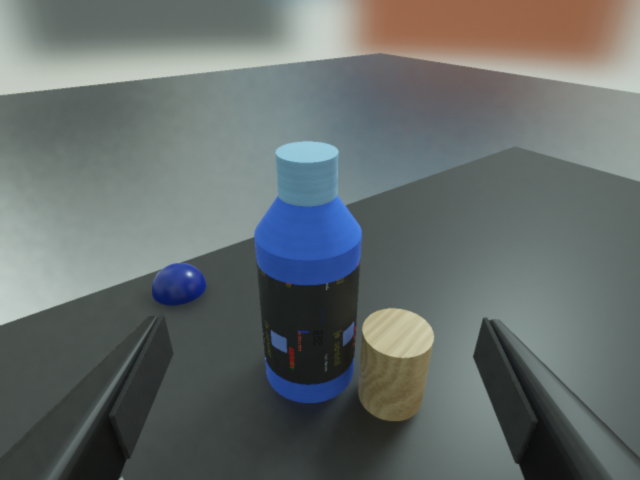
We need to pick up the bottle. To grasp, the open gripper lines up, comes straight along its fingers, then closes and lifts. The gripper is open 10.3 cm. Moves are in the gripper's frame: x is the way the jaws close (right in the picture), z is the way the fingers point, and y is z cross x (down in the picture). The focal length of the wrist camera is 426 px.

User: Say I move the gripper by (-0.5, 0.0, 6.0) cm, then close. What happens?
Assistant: It slips out as the fingers close.

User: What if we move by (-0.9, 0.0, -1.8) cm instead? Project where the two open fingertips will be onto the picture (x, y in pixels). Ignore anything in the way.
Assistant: (120, 375) and (466, 379)

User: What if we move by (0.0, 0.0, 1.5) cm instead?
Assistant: (182, 304) and (464, 307)

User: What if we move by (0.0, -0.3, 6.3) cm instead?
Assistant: (211, 232) and (436, 233)
